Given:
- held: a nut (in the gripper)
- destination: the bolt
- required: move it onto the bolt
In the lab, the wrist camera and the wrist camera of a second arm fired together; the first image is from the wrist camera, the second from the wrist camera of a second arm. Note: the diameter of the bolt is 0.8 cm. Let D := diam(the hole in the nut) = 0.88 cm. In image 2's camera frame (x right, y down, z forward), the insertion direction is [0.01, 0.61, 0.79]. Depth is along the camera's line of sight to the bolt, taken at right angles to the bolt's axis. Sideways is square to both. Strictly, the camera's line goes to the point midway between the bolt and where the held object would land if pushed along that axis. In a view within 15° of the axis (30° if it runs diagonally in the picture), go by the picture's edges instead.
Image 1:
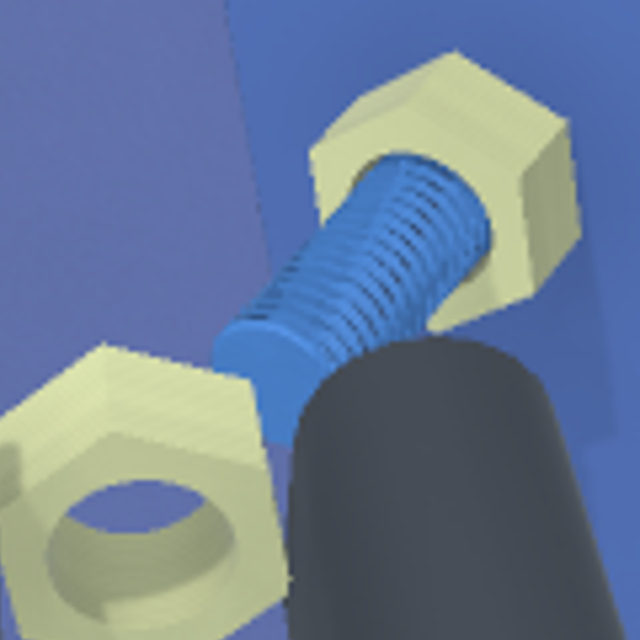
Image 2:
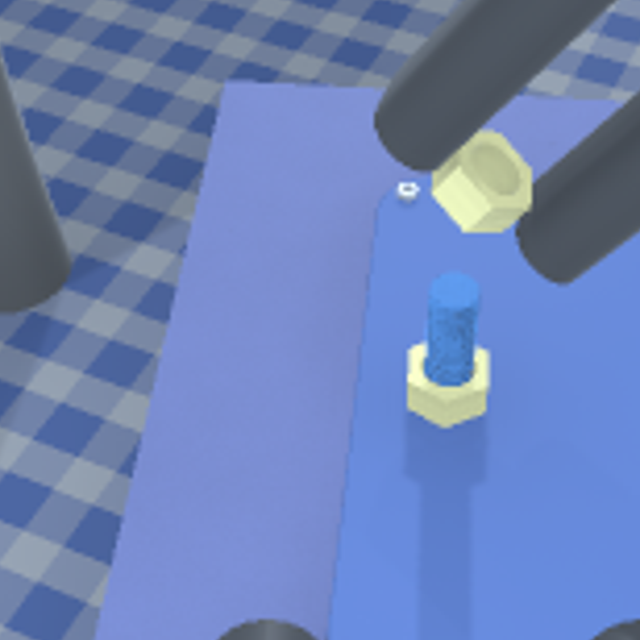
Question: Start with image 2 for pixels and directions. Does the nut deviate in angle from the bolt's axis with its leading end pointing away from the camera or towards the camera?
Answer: Away
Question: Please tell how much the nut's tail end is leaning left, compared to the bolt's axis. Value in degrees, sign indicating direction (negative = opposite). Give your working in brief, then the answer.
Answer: Leading end at [467, 195]
10 mm back along its center line: [510, 156]
If it were straight, that would be at [472, 140]
The difference has a component of 40.0 px right
At about 7.19 px/mm, that's 40.0 / 7.19 = 5.6 mm
Its tail end leans asin(5.6 / 10) = 34° that way, so its leading end points left
So: -34
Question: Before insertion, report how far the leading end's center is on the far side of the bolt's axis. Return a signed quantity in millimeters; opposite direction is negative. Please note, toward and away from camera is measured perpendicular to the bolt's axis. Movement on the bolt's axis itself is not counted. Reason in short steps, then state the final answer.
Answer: Image 2: leading end at [467, 195], bolt at [455, 289]
Image 1: leading end at [131, 462], bolt at [273, 387]
Let g be the gap along the axis, d the offset away from image 2's camera, and s the offset to the right in image 2
s ≈ 0.6 mm
In image 2 it looks 13.6 mm out along the axis: 0.71 g + 0.7 d = 13.6
In image 1 it looks 7.2 mm out along the axis: 0.71 g - 0.54 d - 0.45 s = 7.2
Solving: g = 14.3 mm, d = 4.9 mm
So: 4.9
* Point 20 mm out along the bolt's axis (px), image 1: [74, 612]
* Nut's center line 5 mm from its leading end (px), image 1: [138, 530]
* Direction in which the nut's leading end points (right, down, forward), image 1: [0.00, -0.50, 0.86]
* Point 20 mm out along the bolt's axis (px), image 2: [463, 186]
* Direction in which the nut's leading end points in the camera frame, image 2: [-0.53, 0.40, 0.75]
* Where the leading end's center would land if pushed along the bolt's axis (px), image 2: [461, 267]
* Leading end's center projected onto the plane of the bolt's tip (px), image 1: [271, 308]
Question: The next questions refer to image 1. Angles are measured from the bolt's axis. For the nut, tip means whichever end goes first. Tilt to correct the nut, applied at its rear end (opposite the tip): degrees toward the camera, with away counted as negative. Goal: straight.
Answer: -20°
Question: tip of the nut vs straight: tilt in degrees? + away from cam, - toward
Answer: +20°
